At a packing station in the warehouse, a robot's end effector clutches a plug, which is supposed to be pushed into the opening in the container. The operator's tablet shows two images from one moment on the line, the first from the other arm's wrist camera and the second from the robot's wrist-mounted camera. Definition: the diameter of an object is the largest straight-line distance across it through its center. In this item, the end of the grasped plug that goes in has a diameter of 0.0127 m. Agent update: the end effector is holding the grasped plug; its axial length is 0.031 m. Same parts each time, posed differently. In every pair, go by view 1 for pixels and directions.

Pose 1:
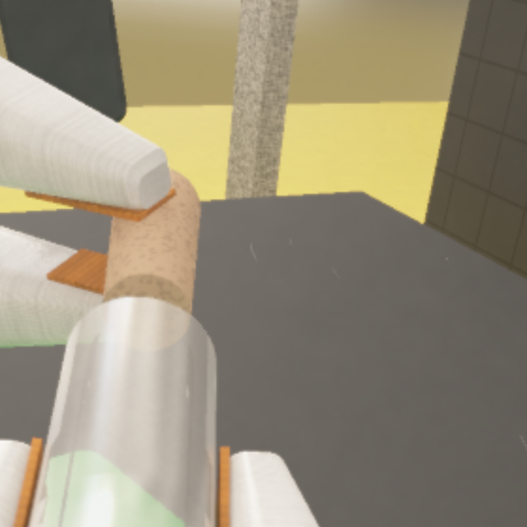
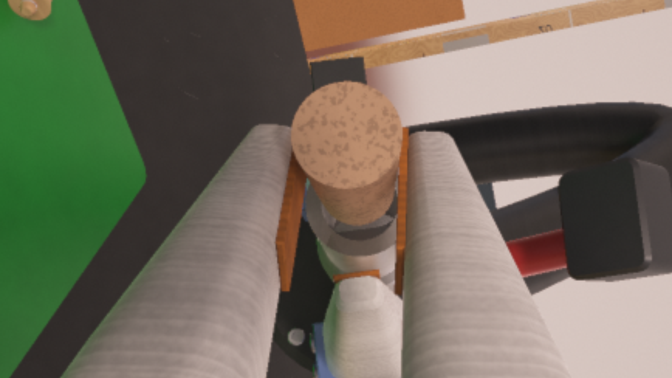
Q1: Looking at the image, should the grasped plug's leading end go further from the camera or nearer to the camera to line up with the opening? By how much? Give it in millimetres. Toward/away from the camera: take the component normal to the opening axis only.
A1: 0.0 mm
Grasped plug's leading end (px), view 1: [146, 313]
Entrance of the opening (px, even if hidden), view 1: [141, 363]
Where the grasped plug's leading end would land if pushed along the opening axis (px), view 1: [141, 363]

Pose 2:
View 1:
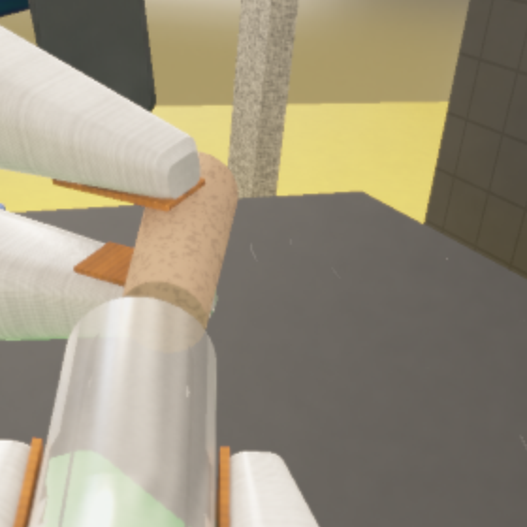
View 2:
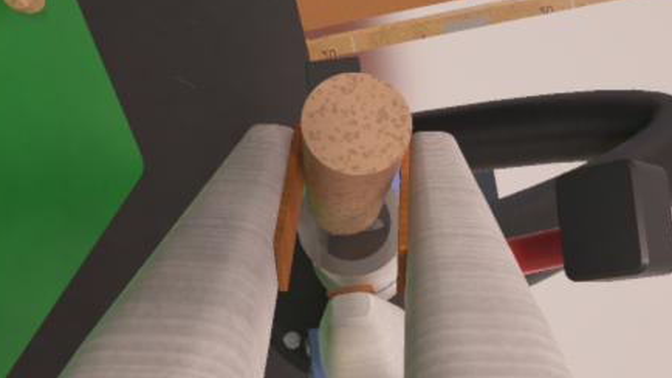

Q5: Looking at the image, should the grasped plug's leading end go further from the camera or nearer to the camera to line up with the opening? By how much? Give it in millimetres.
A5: 0.3 mm nearer
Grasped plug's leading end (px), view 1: [162, 318]
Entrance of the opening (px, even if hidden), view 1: [141, 363]
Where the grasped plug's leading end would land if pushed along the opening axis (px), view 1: [158, 367]

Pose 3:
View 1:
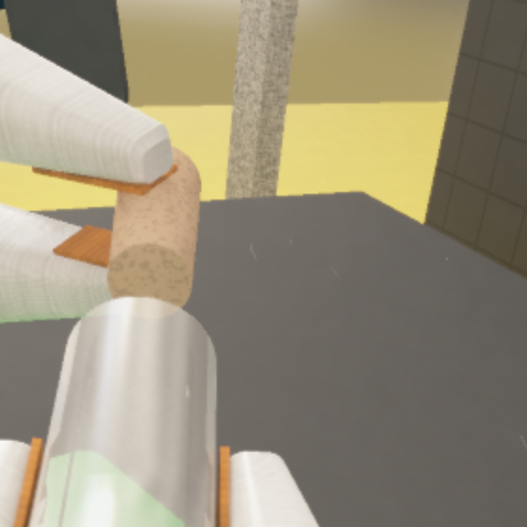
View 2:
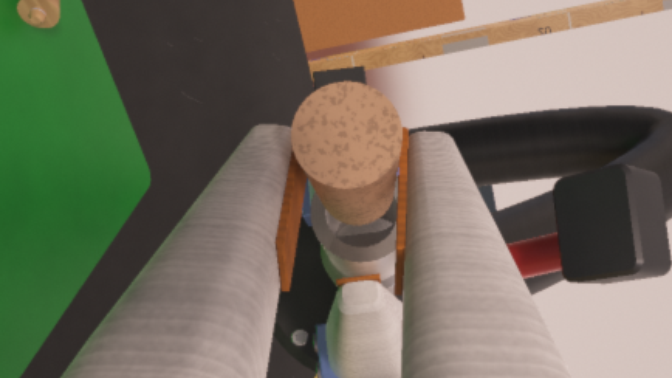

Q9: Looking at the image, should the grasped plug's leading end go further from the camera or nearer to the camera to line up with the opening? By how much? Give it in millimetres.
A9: 0.1 mm nearer
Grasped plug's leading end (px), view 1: [149, 282]
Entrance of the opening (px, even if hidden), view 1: [141, 363]
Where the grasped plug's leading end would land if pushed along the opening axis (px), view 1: [141, 363]

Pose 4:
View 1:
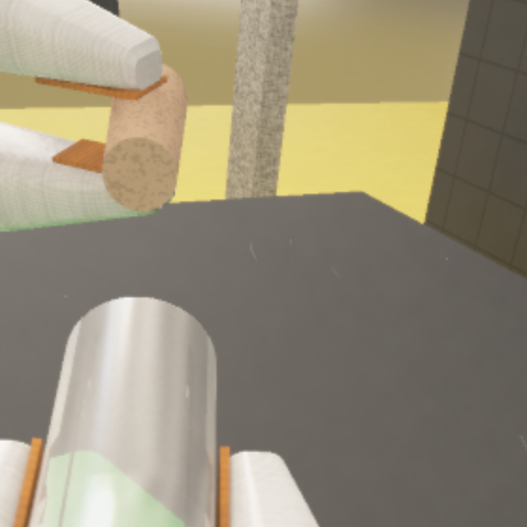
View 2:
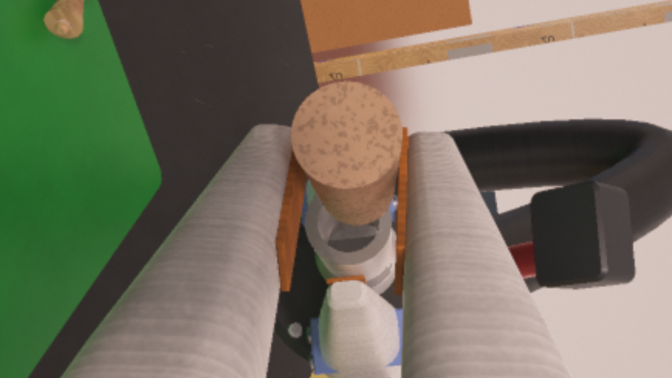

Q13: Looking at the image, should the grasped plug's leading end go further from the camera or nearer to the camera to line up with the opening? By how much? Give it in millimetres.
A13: 3.1 mm further
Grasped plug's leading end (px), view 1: [139, 175]
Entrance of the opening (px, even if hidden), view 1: [141, 363]
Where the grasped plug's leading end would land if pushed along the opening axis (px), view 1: [116, 338]

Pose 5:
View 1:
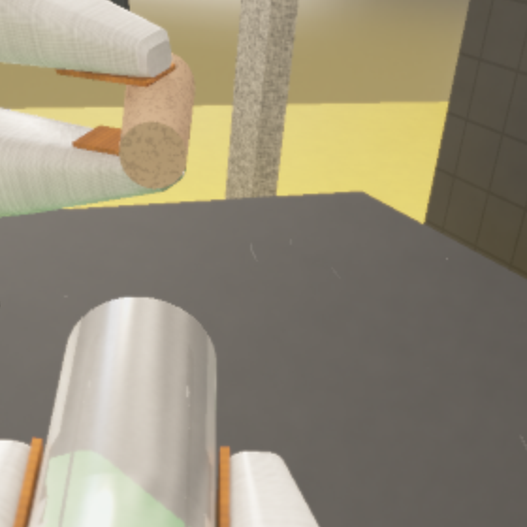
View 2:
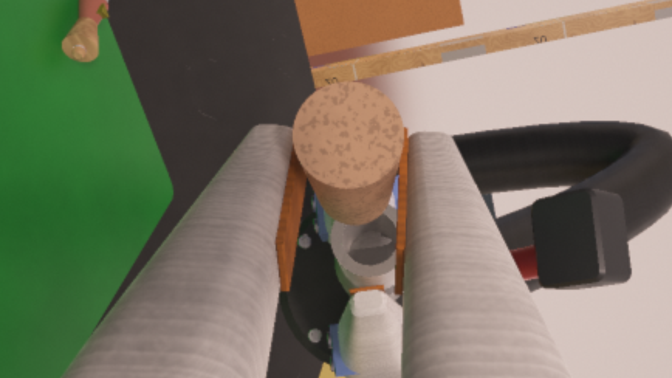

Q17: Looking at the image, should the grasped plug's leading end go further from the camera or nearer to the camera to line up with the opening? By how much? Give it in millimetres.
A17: 1.4 mm nearer
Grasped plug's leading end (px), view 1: [153, 156]
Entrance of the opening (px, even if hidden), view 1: [141, 363]
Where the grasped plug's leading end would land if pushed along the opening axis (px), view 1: [126, 370]
